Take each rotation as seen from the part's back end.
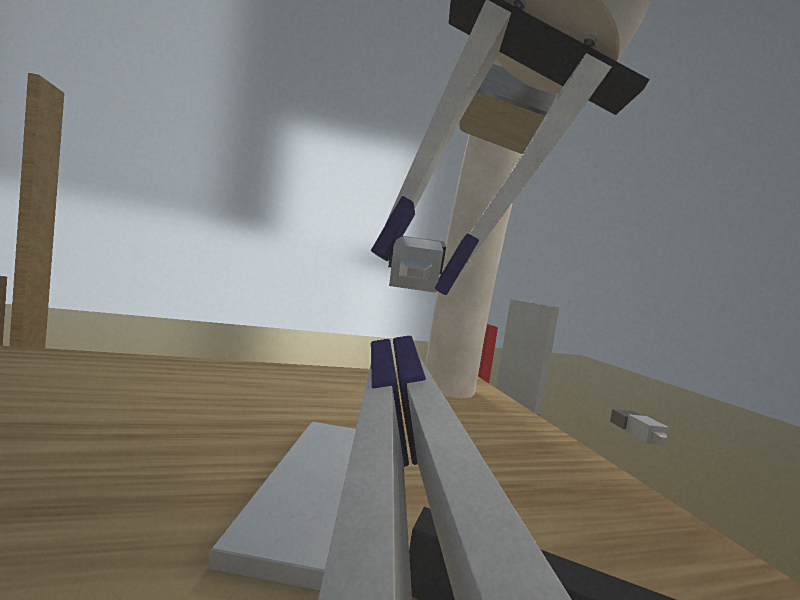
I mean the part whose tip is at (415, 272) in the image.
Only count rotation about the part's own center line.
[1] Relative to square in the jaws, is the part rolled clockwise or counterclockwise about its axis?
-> Clockwise
